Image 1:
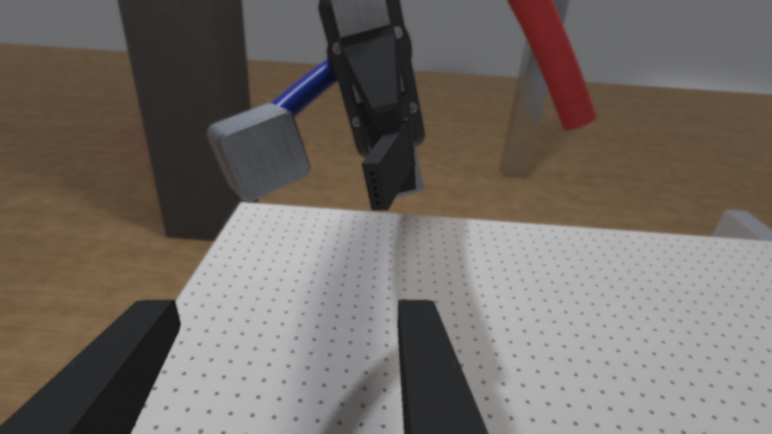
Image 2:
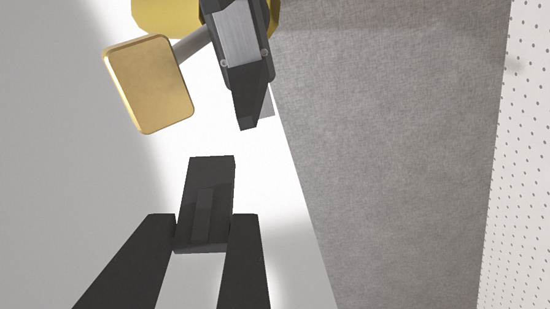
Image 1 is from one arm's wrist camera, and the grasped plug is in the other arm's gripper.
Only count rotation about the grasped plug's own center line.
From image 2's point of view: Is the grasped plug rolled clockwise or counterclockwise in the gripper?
Counterclockwise
